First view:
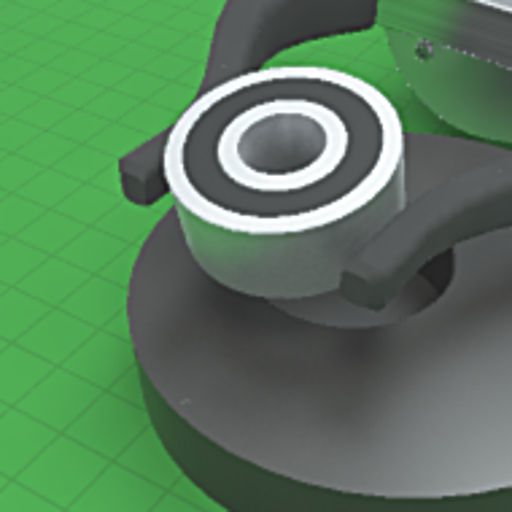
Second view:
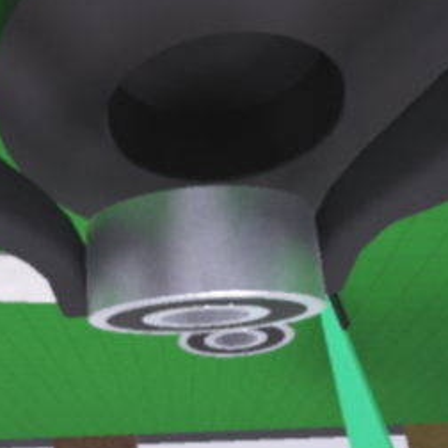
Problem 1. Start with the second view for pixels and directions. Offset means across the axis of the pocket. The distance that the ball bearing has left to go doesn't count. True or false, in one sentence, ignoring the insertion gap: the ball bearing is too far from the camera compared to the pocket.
True, it is too far from the camera.
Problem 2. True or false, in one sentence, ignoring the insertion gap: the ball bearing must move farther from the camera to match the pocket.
False, it must not move farther from the camera.
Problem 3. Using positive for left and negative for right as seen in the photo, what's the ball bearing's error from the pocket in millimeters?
+7 mm
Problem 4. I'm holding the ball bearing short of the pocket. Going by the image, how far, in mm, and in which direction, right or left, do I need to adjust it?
7 mm, right
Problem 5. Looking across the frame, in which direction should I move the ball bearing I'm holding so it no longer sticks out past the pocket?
To the right.
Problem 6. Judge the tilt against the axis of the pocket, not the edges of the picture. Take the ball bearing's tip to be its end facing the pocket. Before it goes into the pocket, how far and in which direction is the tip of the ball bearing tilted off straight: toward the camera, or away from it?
10.8° toward the camera
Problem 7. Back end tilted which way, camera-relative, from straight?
Away from the camera.
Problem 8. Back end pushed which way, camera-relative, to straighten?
Toward the camera.
